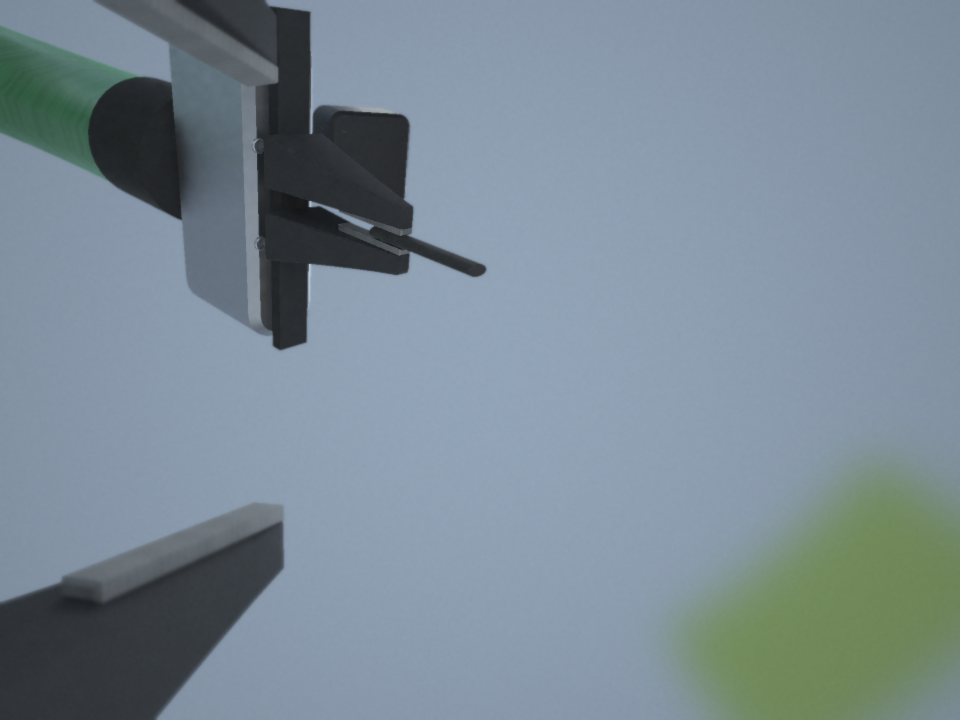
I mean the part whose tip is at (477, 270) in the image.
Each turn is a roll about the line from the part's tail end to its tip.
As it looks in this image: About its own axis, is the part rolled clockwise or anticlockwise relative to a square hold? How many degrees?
clockwise, 7.7°
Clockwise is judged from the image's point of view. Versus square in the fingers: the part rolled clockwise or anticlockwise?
clockwise
